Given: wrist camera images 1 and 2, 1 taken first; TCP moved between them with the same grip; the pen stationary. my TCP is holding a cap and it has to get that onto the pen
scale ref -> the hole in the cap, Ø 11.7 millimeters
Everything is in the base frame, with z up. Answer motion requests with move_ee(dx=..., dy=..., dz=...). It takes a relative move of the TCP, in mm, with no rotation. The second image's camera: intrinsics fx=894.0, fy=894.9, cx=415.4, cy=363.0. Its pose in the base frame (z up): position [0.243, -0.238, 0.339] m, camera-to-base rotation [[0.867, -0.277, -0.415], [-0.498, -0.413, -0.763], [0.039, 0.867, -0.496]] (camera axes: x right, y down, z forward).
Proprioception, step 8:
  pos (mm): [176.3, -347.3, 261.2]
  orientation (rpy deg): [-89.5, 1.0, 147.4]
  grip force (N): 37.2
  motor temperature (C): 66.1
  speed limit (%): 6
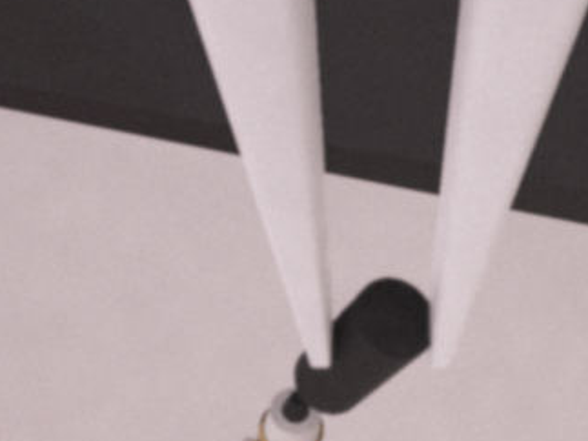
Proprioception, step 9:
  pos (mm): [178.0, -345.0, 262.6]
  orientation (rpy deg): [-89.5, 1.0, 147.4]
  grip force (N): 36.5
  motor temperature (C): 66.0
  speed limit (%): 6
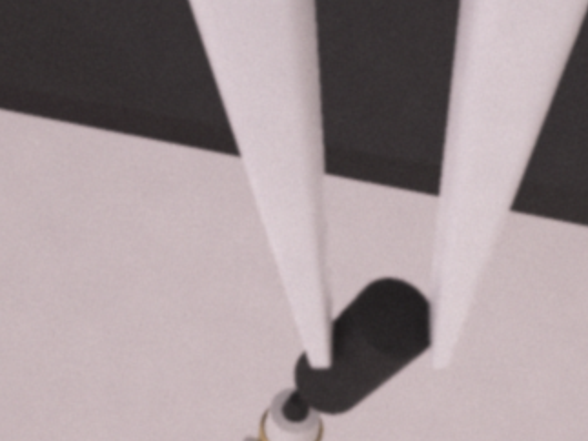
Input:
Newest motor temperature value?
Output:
66.0 C
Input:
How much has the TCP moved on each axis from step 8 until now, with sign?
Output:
[1.7, 2.3, 1.4]
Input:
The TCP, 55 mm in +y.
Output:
move_ee(dx=0.0, dy=55.0, dz=0.0)
